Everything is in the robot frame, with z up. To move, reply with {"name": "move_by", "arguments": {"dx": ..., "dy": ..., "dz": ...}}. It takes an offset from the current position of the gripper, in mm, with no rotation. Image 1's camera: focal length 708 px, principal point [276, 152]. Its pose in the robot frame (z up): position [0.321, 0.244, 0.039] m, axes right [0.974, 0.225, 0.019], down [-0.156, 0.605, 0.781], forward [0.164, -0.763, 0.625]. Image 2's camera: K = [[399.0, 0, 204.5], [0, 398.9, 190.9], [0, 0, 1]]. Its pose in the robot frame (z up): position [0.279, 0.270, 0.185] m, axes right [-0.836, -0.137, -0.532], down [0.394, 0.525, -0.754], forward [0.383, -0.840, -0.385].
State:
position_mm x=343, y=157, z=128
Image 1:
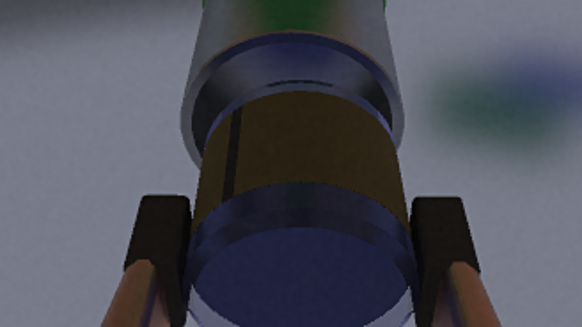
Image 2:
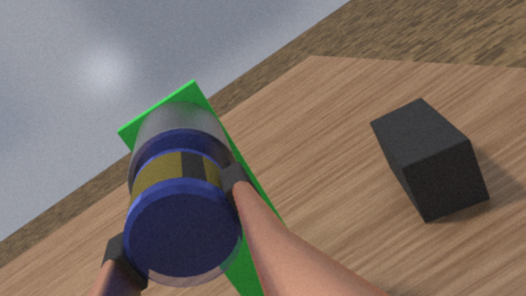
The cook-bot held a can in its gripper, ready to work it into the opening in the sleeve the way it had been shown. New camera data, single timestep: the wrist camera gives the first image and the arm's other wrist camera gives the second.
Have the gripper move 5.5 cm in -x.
{"name": "move_by", "arguments": {"dx": -55, "dy": 0, "dz": 0}}
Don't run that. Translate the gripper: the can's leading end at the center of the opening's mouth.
{"name": "move_by", "arguments": {"dx": 0, "dy": -8, "dz": 0}}
